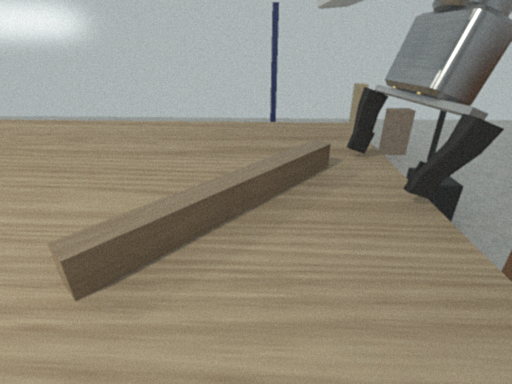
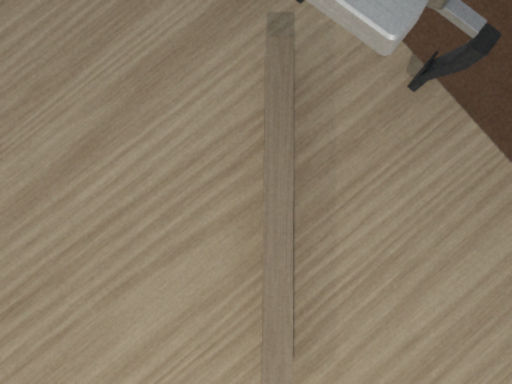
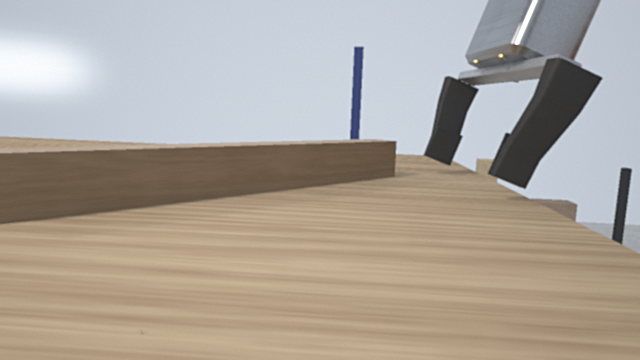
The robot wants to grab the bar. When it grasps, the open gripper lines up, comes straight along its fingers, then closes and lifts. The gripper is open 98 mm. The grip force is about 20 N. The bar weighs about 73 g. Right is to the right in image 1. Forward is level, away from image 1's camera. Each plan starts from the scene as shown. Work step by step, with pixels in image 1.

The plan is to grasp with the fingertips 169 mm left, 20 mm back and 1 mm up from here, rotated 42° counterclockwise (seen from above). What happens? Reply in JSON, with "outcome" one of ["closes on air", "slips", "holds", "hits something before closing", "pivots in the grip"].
Open fingertips: [160, 163] and [235, 192]
Their height above the table: 12 mm
Way in: a finger hits the bar at [251, 171].
Answer: {"outcome": "hits something before closing"}

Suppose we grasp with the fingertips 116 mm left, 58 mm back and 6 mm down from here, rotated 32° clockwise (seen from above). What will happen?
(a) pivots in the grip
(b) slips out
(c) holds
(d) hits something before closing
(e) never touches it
Open fingertips: [223, 239] and [276, 179]
Their height above the table: 5 mm
Way in: a finger hits the bar at [296, 158].
Answer: d

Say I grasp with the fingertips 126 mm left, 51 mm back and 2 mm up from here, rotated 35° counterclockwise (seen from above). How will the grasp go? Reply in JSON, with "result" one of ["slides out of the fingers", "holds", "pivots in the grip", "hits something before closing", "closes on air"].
Open fingertips: [205, 173] and [290, 215]
Their height above the table: 13 mm
Way in: clear.
The fingers overlap it by 17 mm from their tips.
Width at the pads: 20 mm
Once gripped, the pads press on it head-on.
Weight: about 73 g
Center of mass: [236, 192]
The pads can hold that.
Answer: {"result": "holds"}

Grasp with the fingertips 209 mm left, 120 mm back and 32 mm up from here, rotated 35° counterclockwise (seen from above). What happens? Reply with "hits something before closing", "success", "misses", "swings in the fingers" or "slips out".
Open fingertips: [51, 172] and [104, 242]
Their height above the table: 42 mm
Way in: clear.
Between the pads: nothing. They close 15 mm short of it.
Answer: misses

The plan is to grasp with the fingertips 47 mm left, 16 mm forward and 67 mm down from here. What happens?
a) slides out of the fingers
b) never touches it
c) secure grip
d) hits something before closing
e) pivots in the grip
Open fingertips: [305, 199] and [336, 248]
Their height above the table: -56 mm
Way in: a finger hits the table at [334, 153].
Answer: d
